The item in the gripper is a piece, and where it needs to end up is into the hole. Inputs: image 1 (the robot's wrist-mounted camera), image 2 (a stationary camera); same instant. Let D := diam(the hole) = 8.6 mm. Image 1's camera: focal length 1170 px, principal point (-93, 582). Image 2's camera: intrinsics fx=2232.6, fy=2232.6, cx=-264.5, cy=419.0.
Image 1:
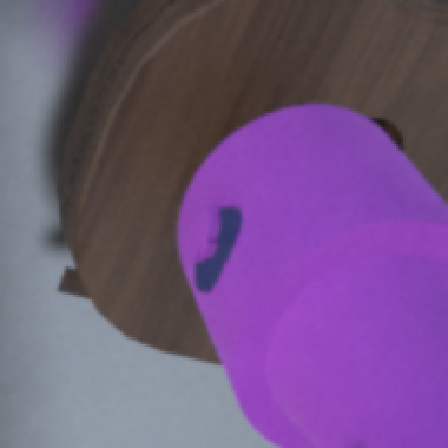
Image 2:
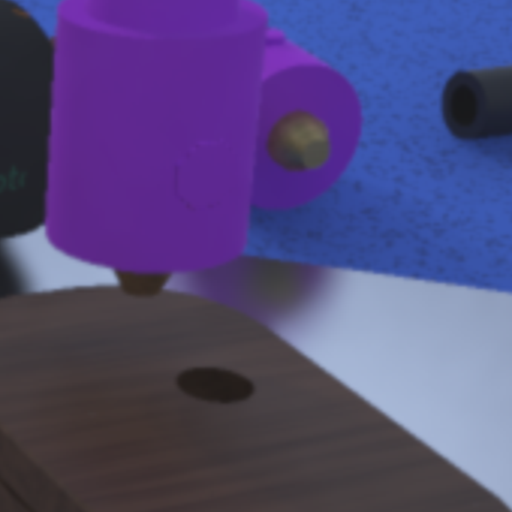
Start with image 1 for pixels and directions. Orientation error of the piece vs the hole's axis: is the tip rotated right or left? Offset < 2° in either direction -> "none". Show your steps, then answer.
Tip at (275, 193)
30 mm back along its center line: (361, 338)
If it were straight, that would be at (383, 337)
The difference has a component of 21.1 px left
At about 11.89 px/mm, that's 21.1 / 11.89 = 1.8 mm
Its back end leans asin(1.8 / 30) = 3° that way, so its tip points right
=> right
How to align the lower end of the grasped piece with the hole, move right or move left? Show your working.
Tip at (275, 193), hole at (362, 158)
Gap along the axis ≈ 7.2 mm
Pushed straight in, it lands at (255, 166)
Its miss has a component of 106.7 px left
Scale that way ≈ 9.22 px/mm
Offset = 106.7 / 9.22 = 11.6 mm
=> right
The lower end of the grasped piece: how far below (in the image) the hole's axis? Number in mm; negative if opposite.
0.6
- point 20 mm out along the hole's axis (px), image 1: (438, 238)
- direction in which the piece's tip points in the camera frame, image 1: [0.00, -0.65, 0.76]
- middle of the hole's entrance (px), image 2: (214, 384)
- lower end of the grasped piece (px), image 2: (141, 289)
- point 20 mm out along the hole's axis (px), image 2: (239, 216)
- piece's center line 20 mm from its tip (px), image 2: (154, 117)
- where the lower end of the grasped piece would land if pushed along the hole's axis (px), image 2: (133, 347)
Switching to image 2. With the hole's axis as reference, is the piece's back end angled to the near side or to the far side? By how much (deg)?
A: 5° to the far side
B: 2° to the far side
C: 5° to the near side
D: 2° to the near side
B
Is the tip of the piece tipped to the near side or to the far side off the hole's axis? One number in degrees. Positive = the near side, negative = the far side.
2
